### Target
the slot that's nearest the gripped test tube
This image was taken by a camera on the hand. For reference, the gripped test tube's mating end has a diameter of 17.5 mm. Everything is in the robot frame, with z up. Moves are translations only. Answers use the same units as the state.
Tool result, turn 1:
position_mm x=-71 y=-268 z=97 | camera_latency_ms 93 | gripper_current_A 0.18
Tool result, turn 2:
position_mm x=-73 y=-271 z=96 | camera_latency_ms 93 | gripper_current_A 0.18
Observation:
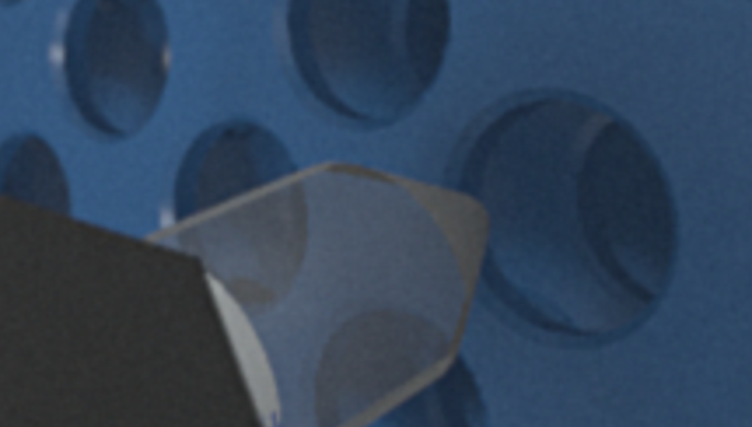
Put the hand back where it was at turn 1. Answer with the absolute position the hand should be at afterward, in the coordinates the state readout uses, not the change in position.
x=-71 y=-268 z=97
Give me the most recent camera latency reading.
93 ms
